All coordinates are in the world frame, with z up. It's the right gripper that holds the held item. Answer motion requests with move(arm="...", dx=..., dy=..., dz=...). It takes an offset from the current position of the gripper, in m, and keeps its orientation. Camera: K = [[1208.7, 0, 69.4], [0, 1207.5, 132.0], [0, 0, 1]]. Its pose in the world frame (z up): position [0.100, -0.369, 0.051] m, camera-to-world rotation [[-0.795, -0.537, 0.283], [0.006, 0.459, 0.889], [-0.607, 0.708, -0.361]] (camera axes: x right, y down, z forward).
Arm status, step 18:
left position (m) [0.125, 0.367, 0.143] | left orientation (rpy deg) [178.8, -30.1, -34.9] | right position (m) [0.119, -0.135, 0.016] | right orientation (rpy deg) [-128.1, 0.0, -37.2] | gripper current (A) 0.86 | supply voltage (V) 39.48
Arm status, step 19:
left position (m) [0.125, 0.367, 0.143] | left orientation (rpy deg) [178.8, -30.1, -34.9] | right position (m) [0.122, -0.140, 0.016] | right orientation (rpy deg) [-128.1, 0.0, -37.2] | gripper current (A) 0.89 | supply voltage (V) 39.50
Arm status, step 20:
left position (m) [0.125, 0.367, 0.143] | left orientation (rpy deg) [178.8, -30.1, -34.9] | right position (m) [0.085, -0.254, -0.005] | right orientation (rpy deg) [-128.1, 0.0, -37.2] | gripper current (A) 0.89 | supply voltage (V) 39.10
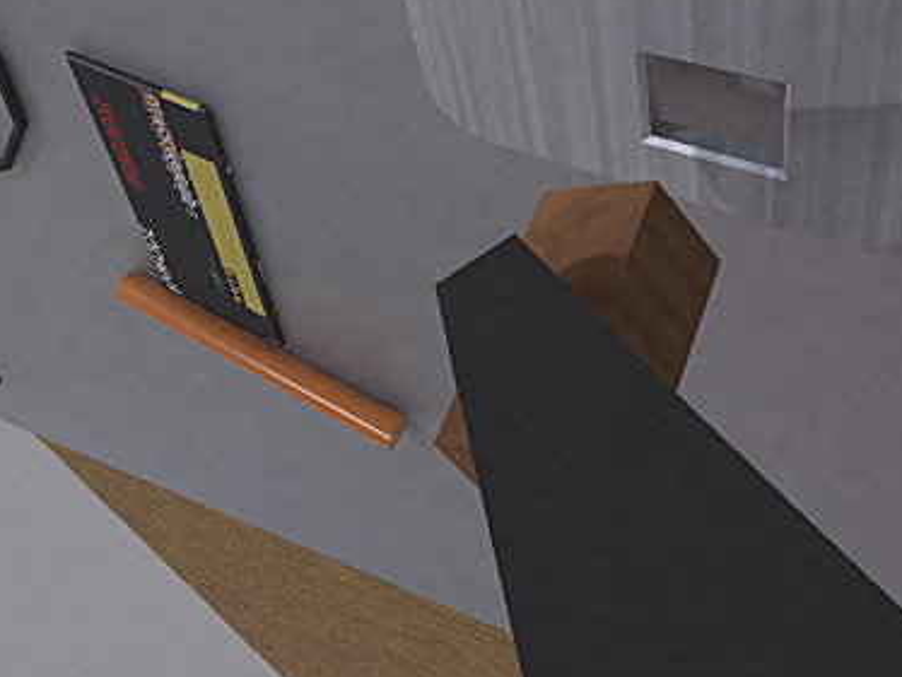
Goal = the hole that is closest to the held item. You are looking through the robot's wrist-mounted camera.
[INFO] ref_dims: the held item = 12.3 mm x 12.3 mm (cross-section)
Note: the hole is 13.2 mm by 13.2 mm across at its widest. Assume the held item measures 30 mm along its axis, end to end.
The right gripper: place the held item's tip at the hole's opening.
move(arm="right", dx=-0.001, dy=-0.002, dz=-0.015)
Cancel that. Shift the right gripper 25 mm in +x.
move(arm="right", dx=0.025, dy=0.000, dz=0.000)
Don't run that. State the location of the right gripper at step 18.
[0.119, -0.135, 0.016]
